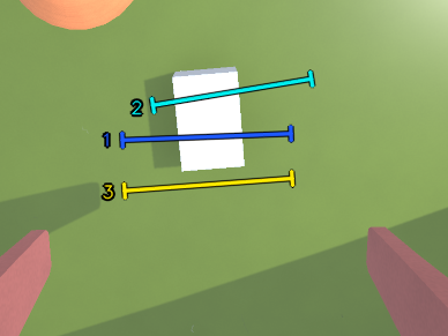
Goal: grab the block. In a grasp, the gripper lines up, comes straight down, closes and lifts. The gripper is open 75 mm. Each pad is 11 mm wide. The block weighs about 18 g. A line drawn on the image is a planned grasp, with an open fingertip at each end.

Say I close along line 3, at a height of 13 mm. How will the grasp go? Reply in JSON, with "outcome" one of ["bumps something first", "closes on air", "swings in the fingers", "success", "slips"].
{"outcome": "closes on air"}
